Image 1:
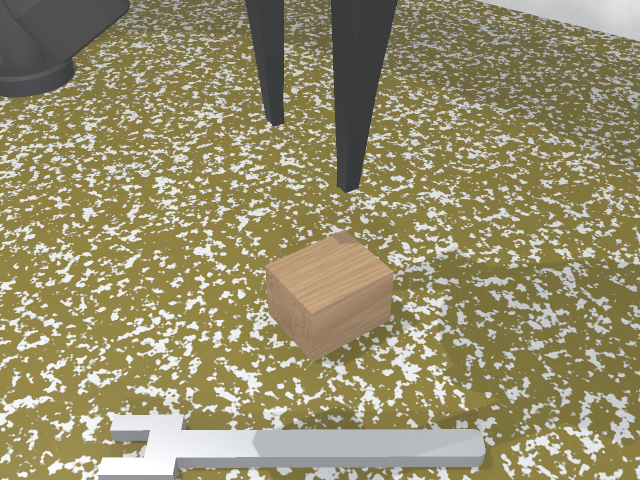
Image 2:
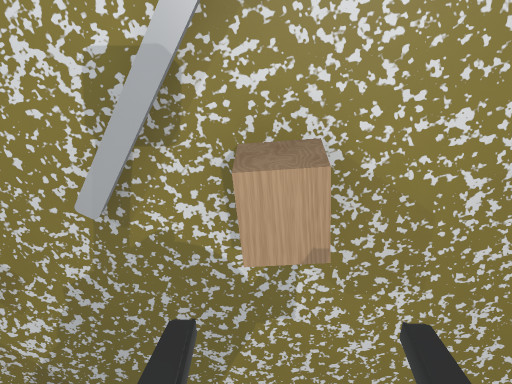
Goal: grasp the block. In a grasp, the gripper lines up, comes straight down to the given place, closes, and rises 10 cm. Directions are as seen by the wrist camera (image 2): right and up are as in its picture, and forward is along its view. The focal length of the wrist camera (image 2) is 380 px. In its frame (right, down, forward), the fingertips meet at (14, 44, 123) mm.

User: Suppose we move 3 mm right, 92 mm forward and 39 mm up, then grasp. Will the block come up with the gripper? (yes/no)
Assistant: yes

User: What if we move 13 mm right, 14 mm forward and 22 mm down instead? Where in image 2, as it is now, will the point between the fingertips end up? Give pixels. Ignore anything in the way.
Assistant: (327, 374)

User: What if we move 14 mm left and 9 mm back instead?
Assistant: (255, 338)

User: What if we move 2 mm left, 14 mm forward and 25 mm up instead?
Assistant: (287, 244)

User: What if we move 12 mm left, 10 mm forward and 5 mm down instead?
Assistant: (260, 330)
